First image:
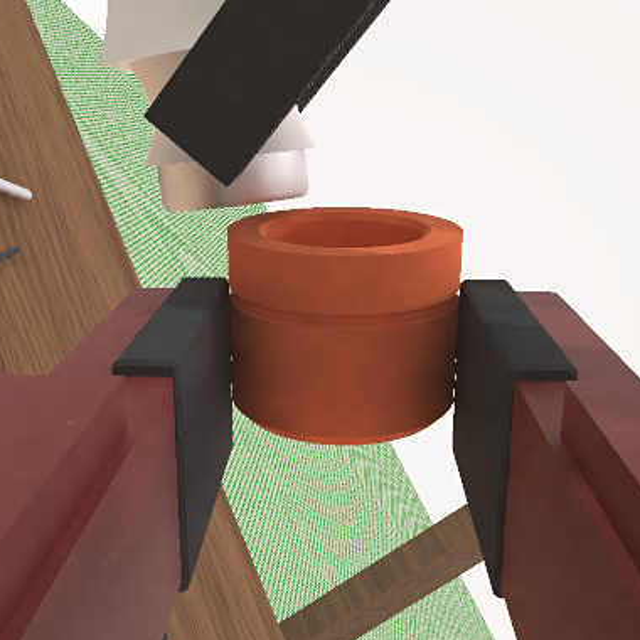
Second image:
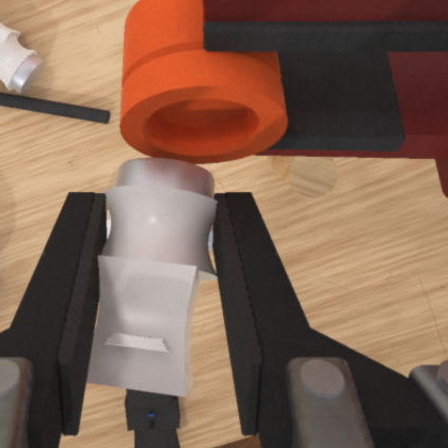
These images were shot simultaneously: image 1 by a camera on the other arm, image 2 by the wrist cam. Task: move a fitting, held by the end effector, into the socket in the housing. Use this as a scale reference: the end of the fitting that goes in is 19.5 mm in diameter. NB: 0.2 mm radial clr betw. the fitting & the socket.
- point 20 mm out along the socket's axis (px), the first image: (347, 60)
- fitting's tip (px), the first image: (236, 203)
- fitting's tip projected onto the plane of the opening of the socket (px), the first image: (237, 216)
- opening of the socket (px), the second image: (202, 130)

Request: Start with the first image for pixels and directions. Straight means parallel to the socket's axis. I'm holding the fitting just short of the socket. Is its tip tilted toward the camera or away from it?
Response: Toward the camera.

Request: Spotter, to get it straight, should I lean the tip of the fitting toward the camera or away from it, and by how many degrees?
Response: Away from the camera, 8°

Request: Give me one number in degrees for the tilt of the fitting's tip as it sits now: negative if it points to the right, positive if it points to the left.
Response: -6°

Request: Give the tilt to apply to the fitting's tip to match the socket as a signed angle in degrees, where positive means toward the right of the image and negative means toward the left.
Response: -6°
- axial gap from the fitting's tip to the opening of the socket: 1.7 mm
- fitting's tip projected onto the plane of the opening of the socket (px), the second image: (166, 164)
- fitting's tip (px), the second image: (166, 172)

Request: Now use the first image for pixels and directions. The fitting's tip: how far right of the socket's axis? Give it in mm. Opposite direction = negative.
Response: -13.9

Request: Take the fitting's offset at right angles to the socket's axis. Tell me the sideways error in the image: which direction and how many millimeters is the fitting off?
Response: Left, 13.9 mm
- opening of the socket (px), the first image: (344, 228)
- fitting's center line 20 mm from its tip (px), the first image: (216, 44)
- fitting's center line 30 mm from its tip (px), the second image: (147, 339)
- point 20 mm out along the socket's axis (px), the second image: (208, 243)

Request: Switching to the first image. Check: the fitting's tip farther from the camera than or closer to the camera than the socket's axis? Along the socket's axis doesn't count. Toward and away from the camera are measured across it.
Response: farther

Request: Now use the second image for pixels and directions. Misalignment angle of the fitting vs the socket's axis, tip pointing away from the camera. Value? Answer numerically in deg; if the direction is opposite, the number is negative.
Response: -7

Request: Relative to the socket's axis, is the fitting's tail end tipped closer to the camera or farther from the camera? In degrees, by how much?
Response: farther, 7°
